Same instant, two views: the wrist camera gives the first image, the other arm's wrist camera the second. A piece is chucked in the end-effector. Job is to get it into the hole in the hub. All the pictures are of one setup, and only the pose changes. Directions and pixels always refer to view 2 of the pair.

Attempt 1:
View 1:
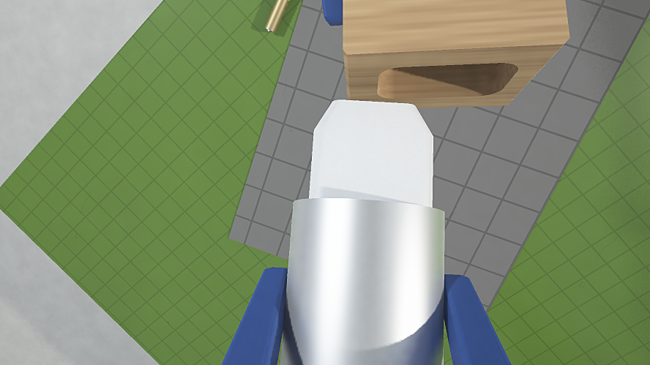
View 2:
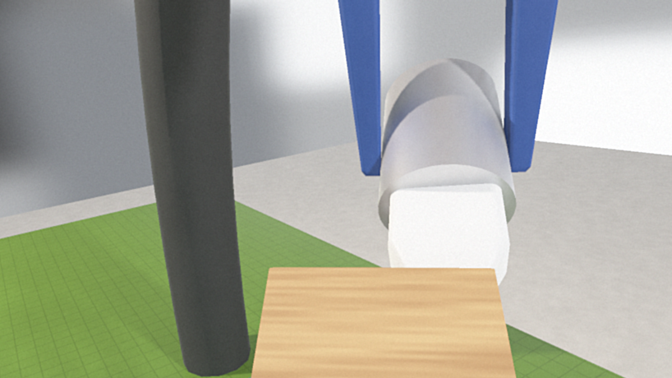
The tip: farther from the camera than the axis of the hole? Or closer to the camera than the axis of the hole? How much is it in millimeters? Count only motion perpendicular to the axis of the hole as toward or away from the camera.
0.7 mm closer
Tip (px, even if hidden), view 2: (448, 285)
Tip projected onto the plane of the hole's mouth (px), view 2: (451, 312)

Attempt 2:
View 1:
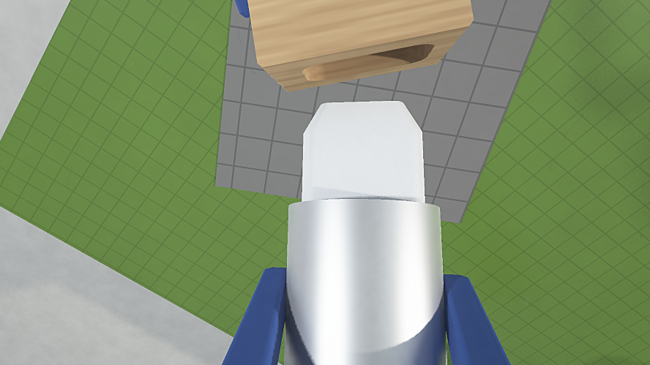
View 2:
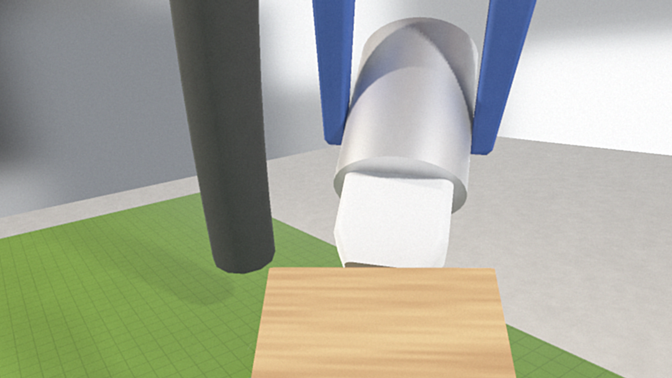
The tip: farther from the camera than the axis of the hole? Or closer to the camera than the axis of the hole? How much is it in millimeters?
0.1 mm closer
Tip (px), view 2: (385, 276)
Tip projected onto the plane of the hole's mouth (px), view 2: (386, 315)

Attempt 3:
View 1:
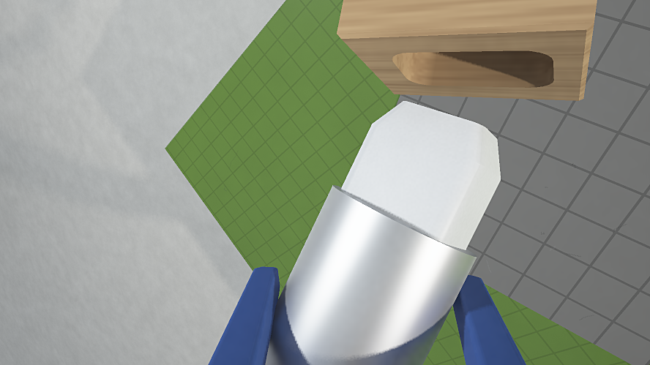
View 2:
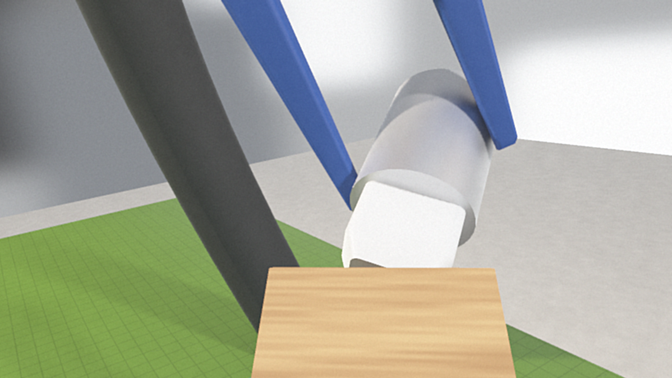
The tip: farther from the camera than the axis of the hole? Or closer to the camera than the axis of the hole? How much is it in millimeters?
2.4 mm farther
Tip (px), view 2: (386, 282)
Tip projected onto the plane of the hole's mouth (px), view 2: (387, 320)

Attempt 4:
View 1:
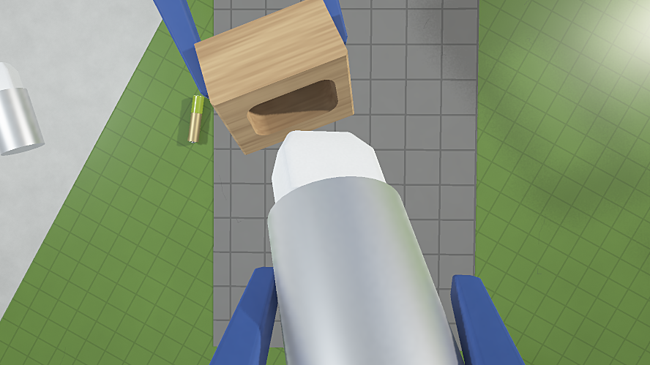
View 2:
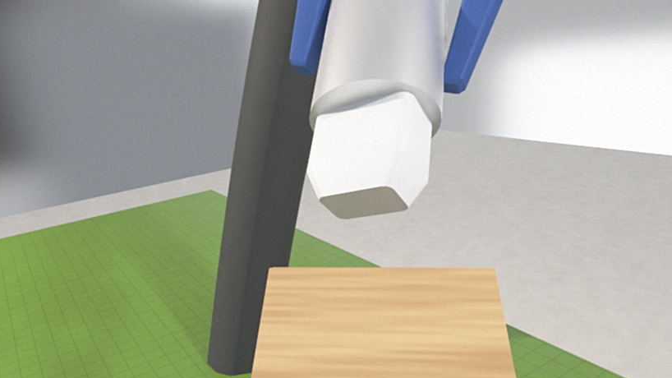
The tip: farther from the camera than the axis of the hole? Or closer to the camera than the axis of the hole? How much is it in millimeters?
14.8 mm closer
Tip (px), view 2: (362, 203)
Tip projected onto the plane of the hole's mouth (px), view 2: (361, 281)

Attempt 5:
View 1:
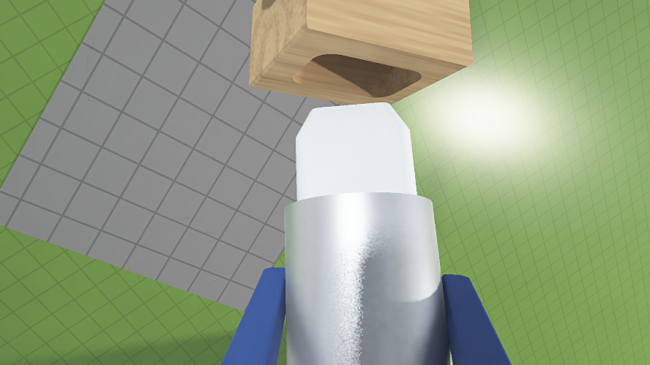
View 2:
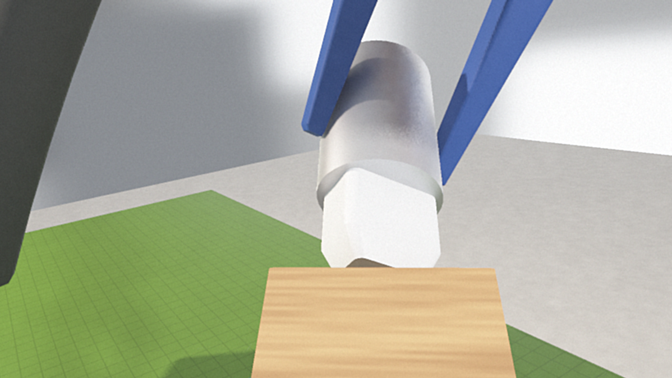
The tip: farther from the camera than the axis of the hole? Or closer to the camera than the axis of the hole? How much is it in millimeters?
0.0 mm
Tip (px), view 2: (380, 278)
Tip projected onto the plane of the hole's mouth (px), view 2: (381, 315)
